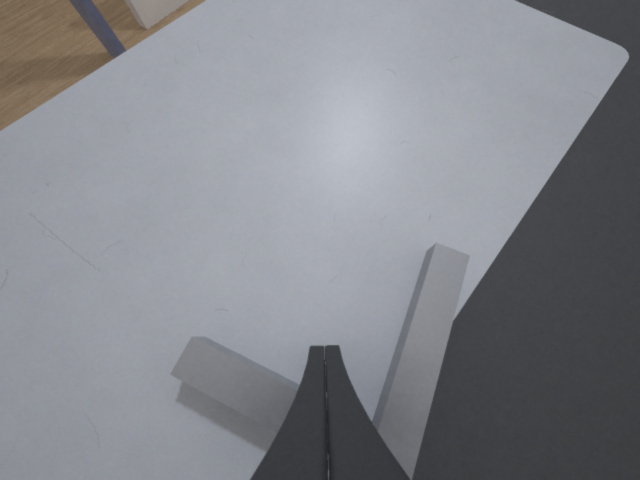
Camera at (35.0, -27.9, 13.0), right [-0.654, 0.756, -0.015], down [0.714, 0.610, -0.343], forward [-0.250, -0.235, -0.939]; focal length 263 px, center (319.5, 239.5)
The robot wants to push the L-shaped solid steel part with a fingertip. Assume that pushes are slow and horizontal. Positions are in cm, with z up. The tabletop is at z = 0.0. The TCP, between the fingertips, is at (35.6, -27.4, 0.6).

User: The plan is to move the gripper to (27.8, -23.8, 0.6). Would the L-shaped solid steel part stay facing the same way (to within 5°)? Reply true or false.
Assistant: false
